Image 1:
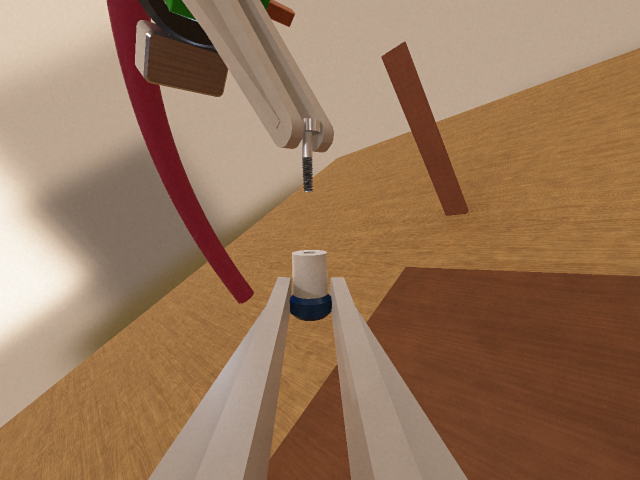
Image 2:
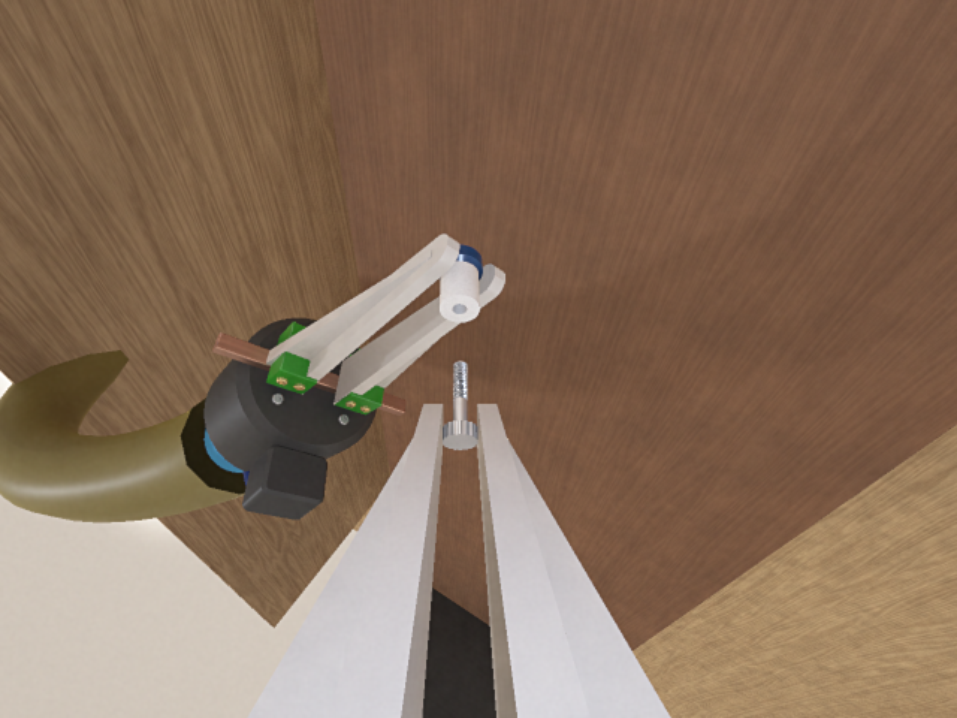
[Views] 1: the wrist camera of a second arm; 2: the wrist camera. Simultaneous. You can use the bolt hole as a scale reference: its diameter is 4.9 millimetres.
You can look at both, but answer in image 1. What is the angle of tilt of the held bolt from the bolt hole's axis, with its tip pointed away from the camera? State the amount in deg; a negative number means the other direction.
0.0

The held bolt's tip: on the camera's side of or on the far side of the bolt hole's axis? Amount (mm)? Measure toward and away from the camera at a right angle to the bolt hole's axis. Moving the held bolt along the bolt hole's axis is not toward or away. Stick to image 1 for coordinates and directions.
0 mm

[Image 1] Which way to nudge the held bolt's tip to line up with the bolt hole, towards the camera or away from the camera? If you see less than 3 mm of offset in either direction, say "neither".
neither

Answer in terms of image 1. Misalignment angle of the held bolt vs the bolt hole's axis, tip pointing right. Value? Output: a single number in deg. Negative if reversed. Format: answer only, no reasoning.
0.0
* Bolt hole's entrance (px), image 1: (309, 252)
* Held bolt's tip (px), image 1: (308, 192)
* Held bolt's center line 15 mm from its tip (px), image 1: (307, 150)
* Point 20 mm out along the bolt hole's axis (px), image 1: (307, 198)
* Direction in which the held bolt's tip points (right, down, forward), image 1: [0.02, 0.99, 0.11]
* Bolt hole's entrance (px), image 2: (459, 309)
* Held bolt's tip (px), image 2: (460, 364)
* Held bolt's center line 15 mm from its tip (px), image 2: (460, 409)
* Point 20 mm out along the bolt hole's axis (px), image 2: (459, 359)
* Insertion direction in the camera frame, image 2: [-0.01, -0.80, 0.60]
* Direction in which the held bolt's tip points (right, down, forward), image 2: [-0.01, -0.80, 0.60]
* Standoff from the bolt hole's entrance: 22 mm
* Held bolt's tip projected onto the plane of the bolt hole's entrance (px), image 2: (460, 308)
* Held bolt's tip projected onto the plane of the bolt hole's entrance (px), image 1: (309, 252)
